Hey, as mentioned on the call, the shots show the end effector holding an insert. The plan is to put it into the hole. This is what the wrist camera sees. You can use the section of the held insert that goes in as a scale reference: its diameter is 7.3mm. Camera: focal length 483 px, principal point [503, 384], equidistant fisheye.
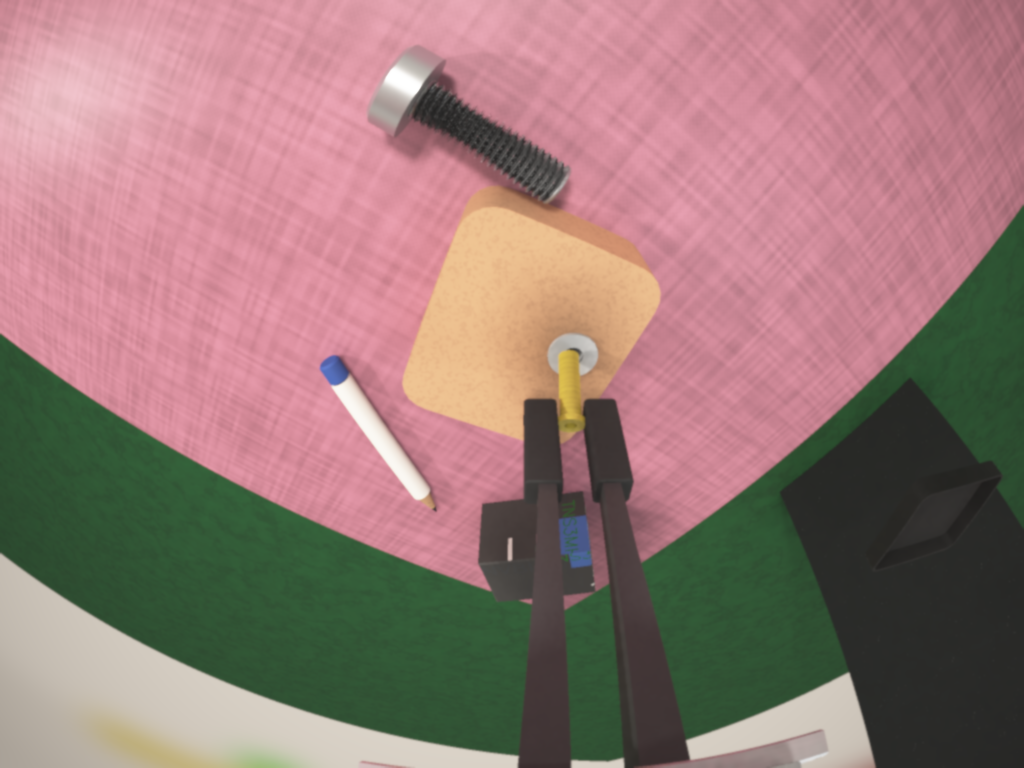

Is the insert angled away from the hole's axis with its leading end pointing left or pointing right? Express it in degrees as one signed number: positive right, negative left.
5.8
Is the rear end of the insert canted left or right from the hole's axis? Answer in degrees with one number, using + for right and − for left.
-5.8
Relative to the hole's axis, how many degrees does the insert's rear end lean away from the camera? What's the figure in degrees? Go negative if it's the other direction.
21.2
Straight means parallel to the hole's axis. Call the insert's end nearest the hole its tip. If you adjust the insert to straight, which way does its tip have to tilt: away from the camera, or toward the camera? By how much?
Away from the camera, 21.2 degrees
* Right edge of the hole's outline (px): [583, 354]
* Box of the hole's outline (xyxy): [562, 347, 583, 364]
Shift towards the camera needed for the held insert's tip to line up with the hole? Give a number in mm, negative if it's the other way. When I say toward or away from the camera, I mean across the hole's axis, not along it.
-3
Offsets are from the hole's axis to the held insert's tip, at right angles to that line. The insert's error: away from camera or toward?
Toward the camera.
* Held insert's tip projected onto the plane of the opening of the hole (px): [567, 351]
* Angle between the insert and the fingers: 20.4 degrees
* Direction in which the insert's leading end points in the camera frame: [0.04, -0.85, 0.52]
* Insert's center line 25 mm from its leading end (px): [570, 419]
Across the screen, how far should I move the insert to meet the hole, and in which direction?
2 mm to the right
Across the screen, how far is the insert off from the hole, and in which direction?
2 mm to the left
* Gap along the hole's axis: 3 mm
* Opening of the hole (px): [573, 356]
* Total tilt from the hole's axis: 22.0 degrees
